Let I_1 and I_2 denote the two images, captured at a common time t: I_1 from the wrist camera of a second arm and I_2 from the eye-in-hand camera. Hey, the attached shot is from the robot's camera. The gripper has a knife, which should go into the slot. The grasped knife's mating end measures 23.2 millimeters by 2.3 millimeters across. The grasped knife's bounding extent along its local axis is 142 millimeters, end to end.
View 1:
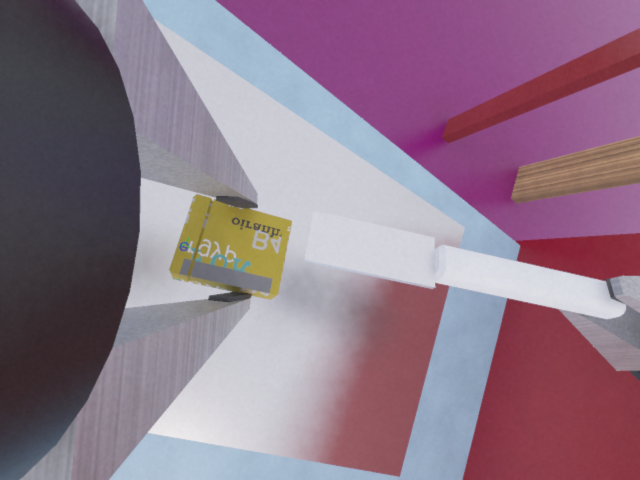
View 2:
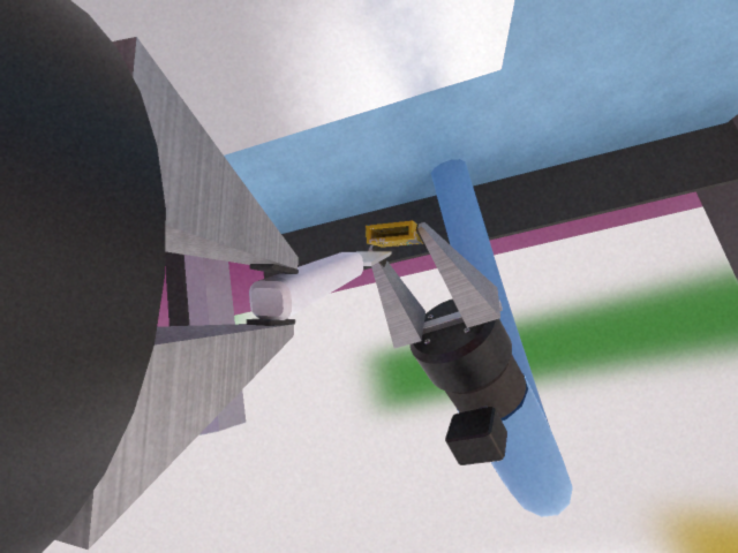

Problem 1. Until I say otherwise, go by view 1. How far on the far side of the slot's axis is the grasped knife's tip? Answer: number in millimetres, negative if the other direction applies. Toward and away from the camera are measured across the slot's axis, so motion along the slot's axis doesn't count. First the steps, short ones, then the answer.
View 1: tip at [308, 235], slot at [282, 260]
View 2: tip at [375, 252], slot at [389, 232]
Let g be the gap along the axis, d the offset away from view 1's camera, and s the offset downward in view 1
s ≈ -13.1 mm
In view 1 it looks 8.0 mm out along the axis: 0.99 g - 0.17 d - 0.01 s = 8.0
In view 2 it looks 2.9 mm out along the axis: 0.27 g + 0.72 d - 0.64 s = 2.9
Solving: g = 6.2 mm, d = -10.0 mm
Answer: -10.0

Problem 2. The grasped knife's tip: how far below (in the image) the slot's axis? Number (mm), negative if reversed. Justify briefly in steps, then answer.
Tip at [308, 235], slot at [282, 260]
Gap along the axis ≈ 6.3 mm
Pushed straight in, it lands at [294, 231]
Its miss has a component of 31.1 px toward the top of the picture
Scale that way ≈ 2.38 px/mm
Offset = 31.1 / 2.38 = 13.1 mm
Answer: -13.1

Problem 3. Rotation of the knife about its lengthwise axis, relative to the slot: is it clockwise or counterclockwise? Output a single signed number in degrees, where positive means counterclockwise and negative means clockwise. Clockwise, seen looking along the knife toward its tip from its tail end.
-5

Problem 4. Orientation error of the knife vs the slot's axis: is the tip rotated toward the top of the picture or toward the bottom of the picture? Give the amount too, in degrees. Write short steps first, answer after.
Tip at [308, 235]
50 mm back along its center line: [422, 260]
If it were straight, that would be at [412, 263]
The difference has a component of 4.9 px toward the top of the picture
At about 2.27 px/mm, that's 4.9 / 2.27 = 2.2 mm
Its tail end leans asin(2.2 / 50) = 3° that way, so its tip points toward the bottom of the picture
Answer: 3° down

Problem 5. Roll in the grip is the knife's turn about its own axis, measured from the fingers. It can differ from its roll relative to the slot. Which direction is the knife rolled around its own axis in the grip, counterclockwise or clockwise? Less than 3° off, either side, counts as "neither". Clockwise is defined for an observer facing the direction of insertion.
neither

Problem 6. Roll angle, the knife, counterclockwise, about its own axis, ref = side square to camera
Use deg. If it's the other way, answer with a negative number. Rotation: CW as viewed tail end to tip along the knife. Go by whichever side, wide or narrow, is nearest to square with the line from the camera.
-27

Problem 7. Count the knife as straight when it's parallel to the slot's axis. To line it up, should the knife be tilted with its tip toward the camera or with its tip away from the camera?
Tilt it 10° with its tip toward the camera.

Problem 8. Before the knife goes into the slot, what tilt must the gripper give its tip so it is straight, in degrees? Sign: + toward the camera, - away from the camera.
+10°

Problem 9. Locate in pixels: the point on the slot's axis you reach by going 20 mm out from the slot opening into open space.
[325, 270]

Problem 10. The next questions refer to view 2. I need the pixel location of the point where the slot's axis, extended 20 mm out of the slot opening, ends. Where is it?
[381, 228]

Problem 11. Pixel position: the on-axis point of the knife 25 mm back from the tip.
[365, 257]

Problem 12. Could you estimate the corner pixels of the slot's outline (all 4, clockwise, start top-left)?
[370, 229], [408, 225], [408, 234], [370, 238]

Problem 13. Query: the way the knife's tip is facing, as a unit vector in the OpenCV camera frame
[0.26, -0.17, 0.95]

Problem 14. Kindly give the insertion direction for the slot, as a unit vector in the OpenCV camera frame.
[0.29, -0.01, 0.96]

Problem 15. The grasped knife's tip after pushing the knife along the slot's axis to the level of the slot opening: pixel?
[377, 253]

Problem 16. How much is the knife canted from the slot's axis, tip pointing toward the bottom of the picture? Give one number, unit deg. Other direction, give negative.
-9

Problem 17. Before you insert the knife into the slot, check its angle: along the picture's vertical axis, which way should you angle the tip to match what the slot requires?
Down
